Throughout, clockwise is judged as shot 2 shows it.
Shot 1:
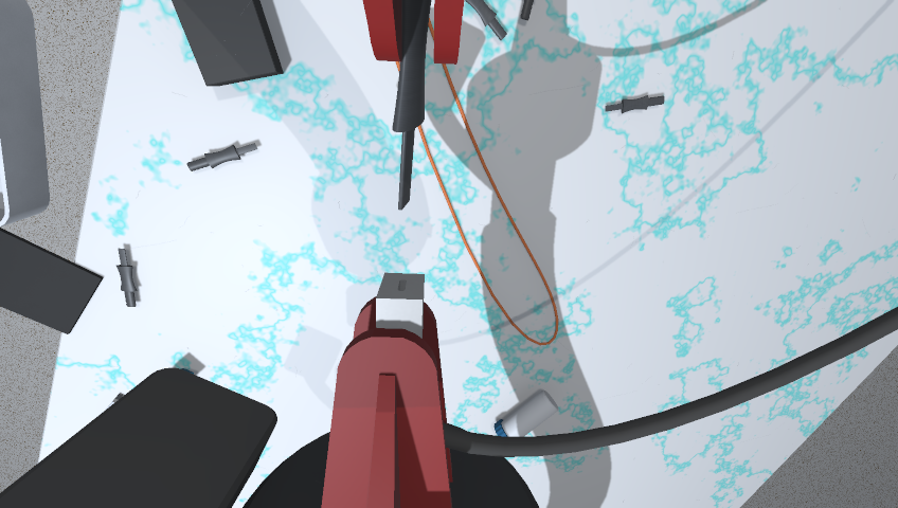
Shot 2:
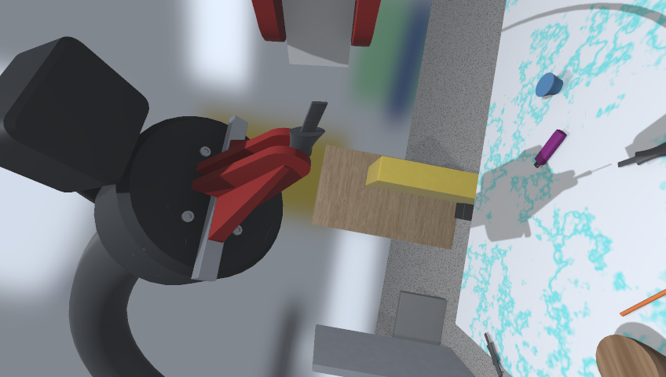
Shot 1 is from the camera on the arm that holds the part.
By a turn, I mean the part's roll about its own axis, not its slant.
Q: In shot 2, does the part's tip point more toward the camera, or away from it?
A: Toward
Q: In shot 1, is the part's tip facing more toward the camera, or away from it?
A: Away
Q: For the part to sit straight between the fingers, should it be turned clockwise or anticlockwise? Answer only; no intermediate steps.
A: Clockwise
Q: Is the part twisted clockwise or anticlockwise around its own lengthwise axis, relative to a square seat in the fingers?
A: Anticlockwise
